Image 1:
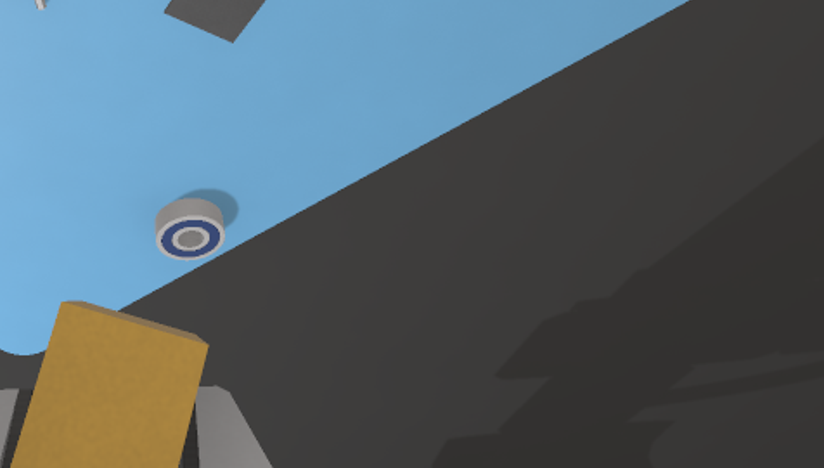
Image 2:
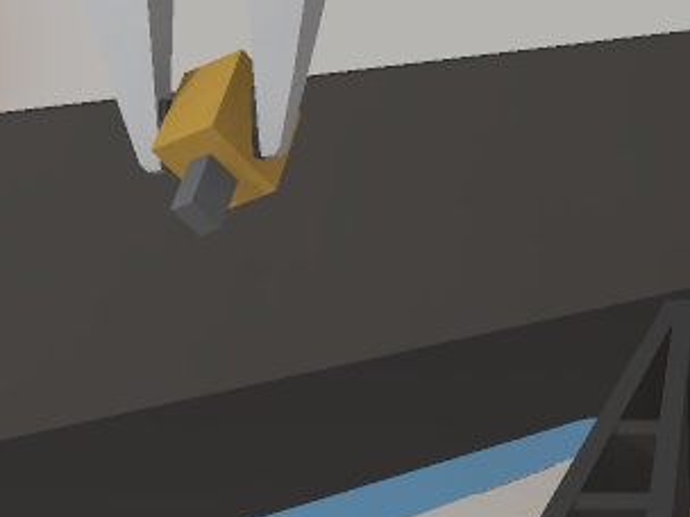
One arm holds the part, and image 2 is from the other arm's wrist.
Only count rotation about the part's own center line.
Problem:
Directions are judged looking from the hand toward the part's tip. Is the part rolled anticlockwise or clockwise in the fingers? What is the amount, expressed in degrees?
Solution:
Clockwise, 17 degrees
